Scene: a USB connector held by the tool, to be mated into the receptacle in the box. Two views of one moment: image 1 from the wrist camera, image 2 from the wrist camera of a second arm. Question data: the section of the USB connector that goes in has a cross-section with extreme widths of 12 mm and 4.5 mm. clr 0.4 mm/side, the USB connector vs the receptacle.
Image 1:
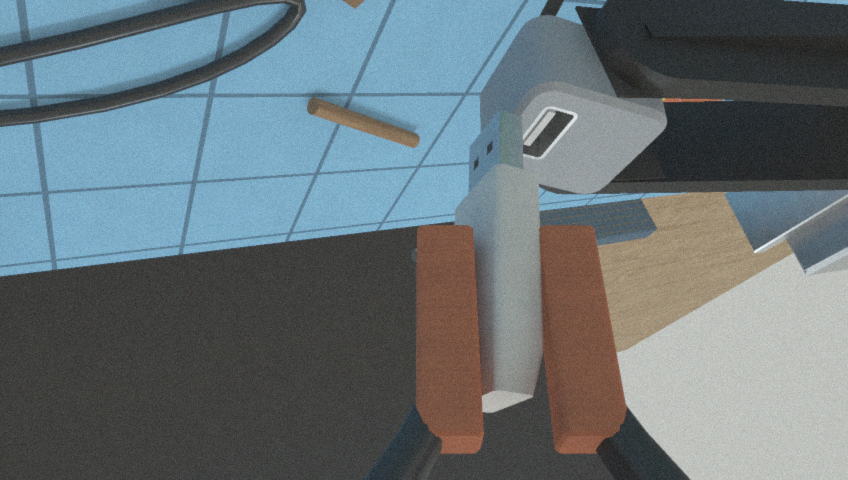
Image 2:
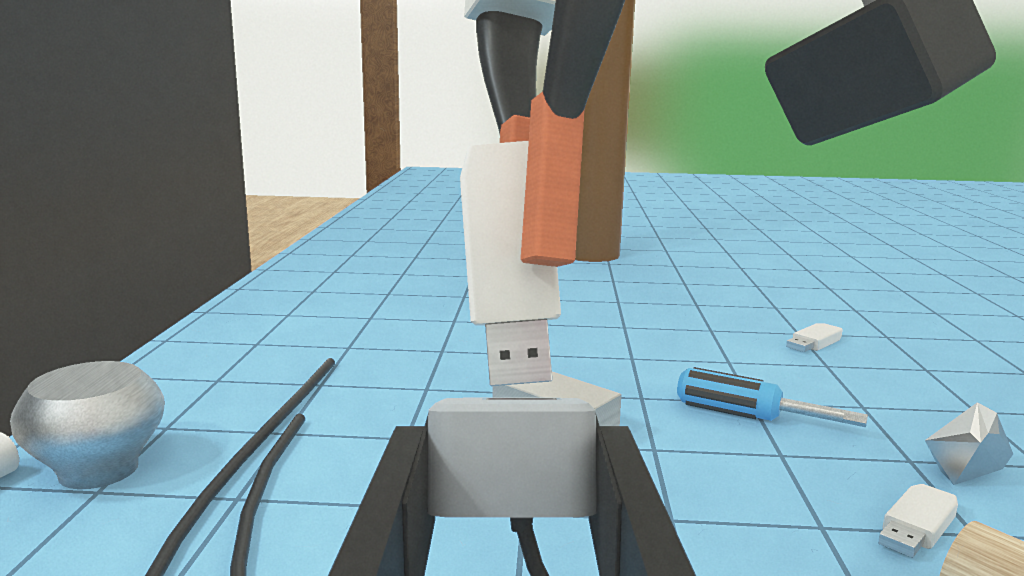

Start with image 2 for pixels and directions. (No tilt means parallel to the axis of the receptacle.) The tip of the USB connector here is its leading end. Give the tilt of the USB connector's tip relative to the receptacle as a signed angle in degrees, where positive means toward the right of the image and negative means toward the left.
+5°

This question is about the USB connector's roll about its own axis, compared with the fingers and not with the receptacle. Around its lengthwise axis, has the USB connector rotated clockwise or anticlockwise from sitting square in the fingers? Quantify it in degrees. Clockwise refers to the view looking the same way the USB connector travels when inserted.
Clockwise, 21°

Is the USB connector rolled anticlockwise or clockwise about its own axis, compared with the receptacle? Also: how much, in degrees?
Clockwise, 1°

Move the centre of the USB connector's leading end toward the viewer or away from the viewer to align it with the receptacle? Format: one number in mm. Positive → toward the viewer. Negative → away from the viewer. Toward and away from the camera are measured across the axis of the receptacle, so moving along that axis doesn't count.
+10
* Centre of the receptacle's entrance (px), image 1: [543, 134]
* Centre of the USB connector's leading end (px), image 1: [495, 131]
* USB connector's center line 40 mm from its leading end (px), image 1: [493, 355]
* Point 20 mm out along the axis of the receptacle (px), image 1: [552, 228]
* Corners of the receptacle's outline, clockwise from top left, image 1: [548, 107], [575, 115], [539, 157], [514, 151]
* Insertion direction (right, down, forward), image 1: [0.02, -0.86, 0.51]
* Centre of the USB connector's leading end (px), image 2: [521, 383]
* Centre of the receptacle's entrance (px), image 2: [521, 399]
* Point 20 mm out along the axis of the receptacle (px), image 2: [521, 288]
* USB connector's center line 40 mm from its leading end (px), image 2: [505, 180]
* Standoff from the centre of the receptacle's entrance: 3 mm
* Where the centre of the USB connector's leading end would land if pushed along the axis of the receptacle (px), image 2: [521, 396]
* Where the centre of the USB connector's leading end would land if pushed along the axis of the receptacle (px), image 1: [494, 120]

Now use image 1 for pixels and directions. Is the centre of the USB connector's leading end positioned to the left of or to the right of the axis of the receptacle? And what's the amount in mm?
Left, 8 mm

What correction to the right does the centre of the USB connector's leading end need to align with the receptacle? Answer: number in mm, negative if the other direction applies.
+8
